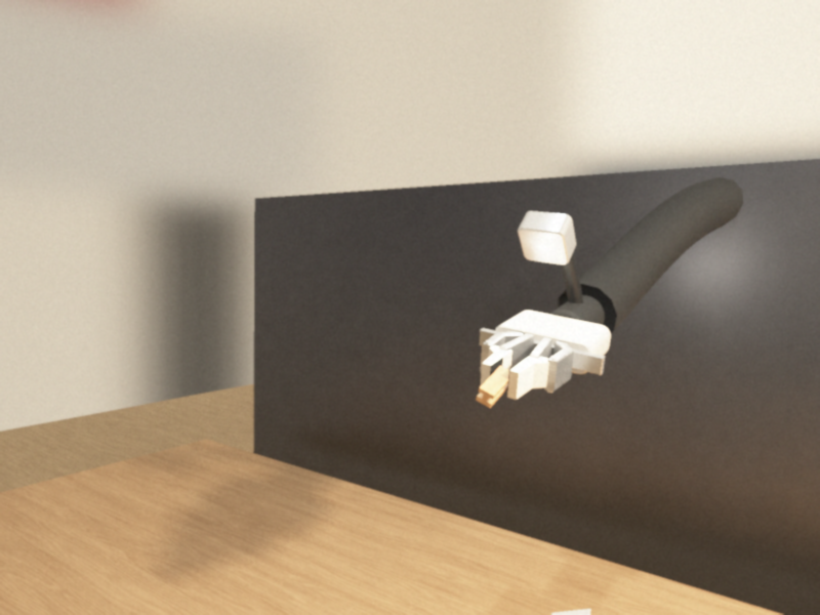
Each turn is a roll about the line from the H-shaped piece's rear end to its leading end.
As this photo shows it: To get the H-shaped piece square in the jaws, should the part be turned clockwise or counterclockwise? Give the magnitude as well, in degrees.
15.9° counterclockwise

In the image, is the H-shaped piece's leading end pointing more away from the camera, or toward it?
Toward

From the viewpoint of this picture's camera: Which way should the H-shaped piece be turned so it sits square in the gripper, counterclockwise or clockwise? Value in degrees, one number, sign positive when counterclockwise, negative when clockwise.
15.9

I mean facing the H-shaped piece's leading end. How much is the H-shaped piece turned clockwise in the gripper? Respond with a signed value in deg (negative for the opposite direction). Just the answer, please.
15.9
